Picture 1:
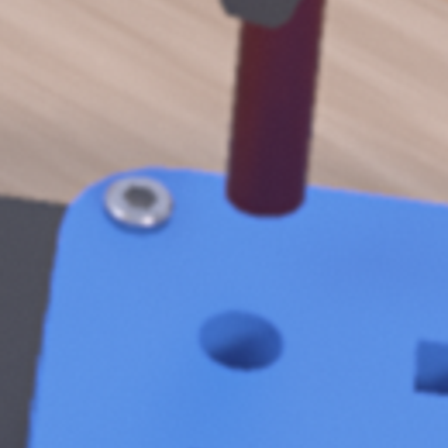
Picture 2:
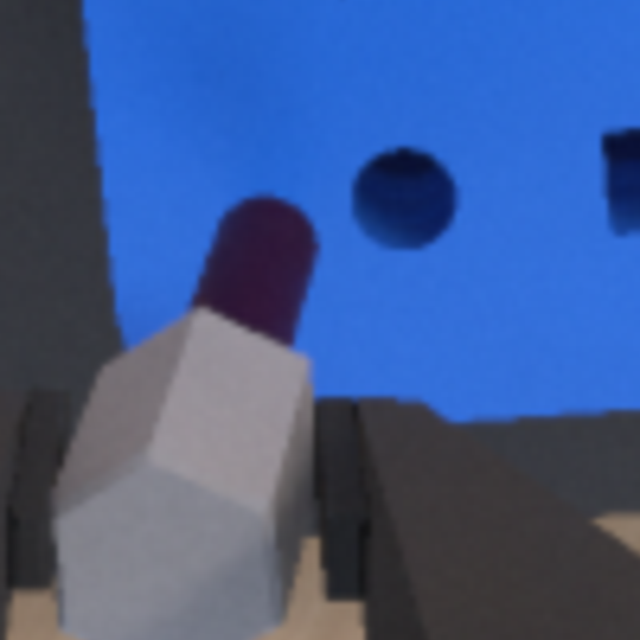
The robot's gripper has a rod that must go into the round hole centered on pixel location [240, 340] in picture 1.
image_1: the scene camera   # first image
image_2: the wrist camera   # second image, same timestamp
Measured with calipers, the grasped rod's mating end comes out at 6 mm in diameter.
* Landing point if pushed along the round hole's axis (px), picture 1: [250, 268]
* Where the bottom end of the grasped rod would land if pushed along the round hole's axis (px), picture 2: [271, 207]
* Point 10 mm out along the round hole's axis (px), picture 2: [403, 248]
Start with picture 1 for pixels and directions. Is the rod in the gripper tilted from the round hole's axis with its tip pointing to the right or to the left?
Right
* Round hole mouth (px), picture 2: [403, 199]
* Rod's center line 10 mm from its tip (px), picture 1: [275, 86]
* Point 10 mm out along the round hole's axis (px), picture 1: [260, 244]
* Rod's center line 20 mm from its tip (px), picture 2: [222, 383]
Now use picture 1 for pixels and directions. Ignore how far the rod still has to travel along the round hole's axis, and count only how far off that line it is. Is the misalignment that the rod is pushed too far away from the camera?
Yes
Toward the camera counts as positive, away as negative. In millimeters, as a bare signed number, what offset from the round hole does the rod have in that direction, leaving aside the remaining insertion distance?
-8
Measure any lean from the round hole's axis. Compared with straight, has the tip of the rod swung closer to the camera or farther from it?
closer
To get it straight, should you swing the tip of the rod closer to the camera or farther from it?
farther
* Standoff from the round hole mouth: 8 mm
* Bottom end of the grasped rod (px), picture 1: [265, 194]
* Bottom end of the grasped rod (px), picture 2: [266, 244]
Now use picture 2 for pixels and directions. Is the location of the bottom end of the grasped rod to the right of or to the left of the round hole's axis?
Left
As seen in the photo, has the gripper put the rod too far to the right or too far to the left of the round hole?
It has put it too far to the left.
